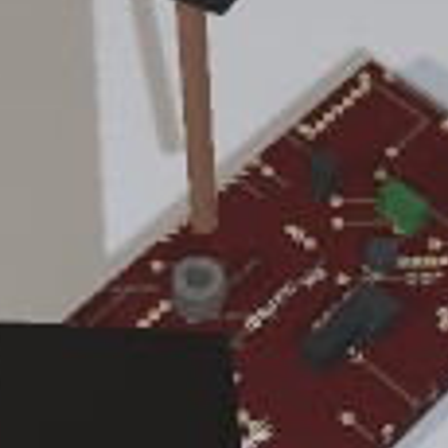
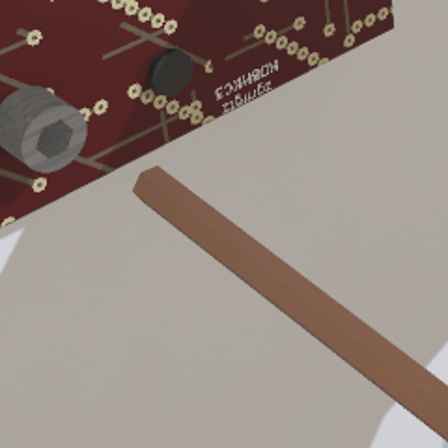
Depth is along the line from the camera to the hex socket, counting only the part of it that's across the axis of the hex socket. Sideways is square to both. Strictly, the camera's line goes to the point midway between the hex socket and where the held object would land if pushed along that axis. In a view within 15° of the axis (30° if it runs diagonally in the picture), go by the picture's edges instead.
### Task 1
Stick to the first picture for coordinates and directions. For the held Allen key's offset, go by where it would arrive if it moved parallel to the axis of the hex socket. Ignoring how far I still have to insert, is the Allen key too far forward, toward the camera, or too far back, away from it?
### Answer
It's too far forward.
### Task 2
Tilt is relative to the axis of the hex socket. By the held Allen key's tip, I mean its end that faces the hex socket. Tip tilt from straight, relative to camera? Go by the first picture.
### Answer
3° toward the camera.
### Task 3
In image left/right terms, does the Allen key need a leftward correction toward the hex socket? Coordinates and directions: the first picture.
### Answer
Yes
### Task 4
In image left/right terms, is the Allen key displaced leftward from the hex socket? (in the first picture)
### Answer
No
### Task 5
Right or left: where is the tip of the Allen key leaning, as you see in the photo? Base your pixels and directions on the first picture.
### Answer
right
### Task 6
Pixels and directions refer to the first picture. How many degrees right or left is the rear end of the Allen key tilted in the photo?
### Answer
3° left.
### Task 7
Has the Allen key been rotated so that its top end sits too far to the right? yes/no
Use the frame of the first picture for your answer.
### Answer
no
